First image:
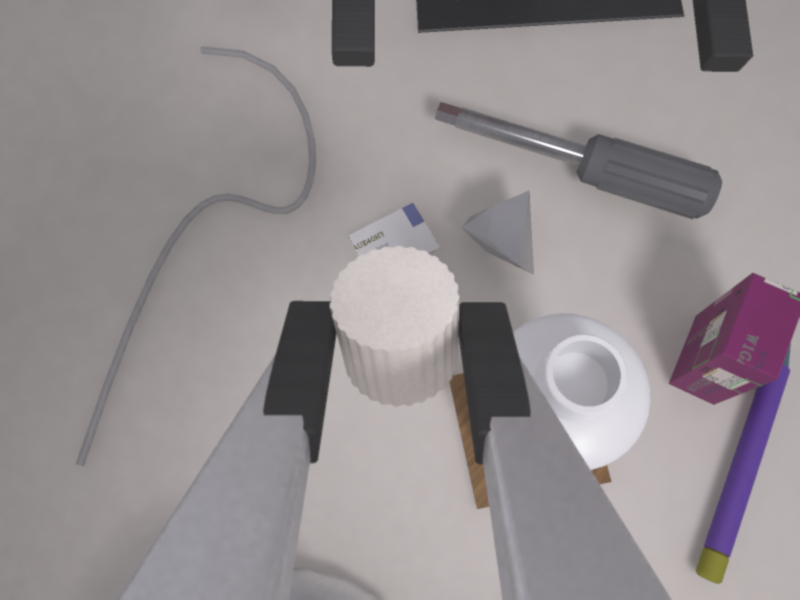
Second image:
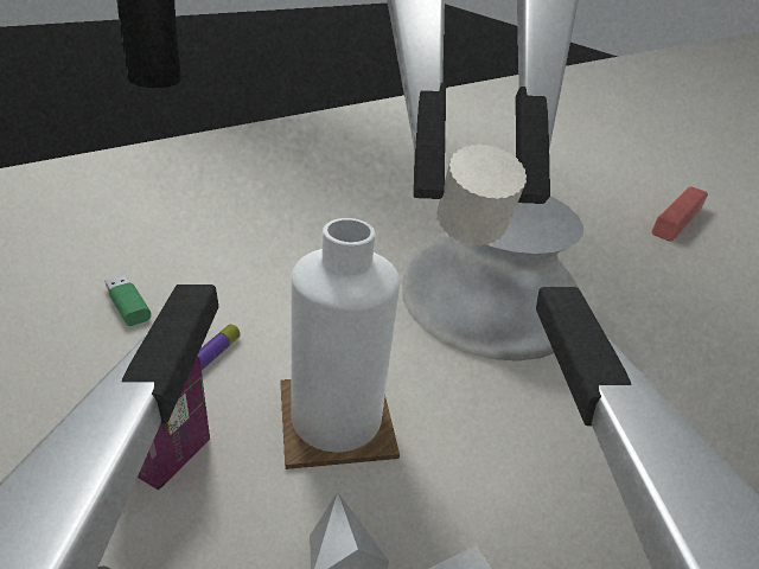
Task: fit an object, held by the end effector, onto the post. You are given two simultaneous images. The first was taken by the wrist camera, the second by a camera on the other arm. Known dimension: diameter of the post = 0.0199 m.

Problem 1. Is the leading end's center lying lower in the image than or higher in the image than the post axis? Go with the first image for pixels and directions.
Higher
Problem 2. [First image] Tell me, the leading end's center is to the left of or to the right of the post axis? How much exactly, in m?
Left, 0.0447 m
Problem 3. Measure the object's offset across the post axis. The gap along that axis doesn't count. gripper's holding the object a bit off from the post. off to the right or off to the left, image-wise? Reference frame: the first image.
to the left
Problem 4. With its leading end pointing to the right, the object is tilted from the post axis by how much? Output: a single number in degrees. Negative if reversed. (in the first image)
+1
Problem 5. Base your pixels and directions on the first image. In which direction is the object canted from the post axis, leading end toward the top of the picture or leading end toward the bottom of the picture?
Down
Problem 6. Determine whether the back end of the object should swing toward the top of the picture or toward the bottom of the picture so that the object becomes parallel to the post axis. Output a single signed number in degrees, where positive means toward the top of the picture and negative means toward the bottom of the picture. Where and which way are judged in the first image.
-18
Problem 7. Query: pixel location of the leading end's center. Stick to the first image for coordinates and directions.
(400, 355)
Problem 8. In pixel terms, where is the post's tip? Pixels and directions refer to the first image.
(586, 373)
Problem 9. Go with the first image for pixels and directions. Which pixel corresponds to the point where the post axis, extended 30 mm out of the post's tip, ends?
(619, 342)
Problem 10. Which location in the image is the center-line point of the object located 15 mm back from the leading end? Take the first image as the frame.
(396, 319)
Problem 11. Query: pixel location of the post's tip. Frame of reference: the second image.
(349, 230)
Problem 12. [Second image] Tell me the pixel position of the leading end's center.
(472, 218)
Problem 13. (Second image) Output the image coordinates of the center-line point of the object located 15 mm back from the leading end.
(481, 188)
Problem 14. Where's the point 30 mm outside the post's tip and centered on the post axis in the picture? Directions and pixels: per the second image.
(354, 156)
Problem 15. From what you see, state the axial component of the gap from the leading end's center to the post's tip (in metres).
0.0110 m
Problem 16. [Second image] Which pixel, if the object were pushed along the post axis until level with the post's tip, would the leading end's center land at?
(466, 243)
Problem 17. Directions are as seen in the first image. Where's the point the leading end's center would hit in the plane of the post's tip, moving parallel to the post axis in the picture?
(402, 365)
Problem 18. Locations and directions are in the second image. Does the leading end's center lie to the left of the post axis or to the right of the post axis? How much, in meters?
Right, 0.0447 m
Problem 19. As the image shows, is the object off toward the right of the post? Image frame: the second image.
Yes
